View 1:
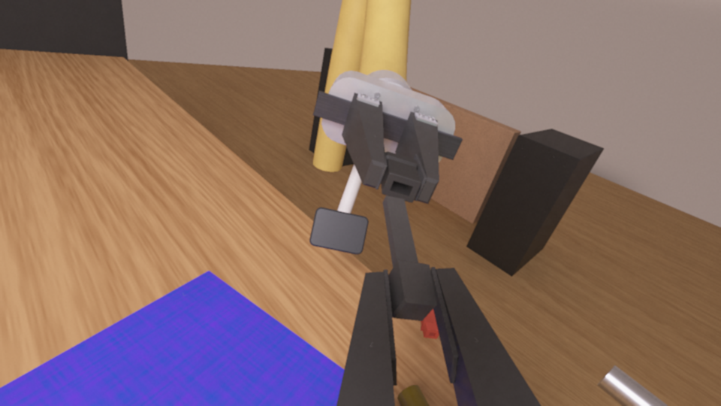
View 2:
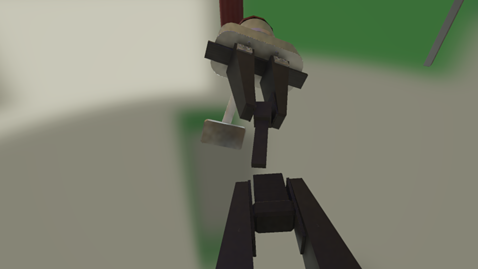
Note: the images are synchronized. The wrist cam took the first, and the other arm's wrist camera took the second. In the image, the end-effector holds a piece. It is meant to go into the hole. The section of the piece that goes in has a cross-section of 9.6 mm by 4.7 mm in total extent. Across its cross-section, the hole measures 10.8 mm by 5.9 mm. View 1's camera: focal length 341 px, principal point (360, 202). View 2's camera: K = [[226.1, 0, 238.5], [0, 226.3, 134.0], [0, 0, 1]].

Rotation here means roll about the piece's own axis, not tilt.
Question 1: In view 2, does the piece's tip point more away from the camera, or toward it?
toward

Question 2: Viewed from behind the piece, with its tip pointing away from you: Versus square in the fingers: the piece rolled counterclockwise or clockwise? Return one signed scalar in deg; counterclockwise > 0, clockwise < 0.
-22

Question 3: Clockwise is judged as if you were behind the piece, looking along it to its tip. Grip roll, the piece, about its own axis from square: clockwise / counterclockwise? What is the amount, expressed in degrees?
clockwise, 22°

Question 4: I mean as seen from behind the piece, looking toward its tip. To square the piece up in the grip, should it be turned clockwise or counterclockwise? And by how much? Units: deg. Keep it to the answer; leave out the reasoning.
counterclockwise, 22°

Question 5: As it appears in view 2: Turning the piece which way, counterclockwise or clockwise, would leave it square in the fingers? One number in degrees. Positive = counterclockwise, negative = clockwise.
-22
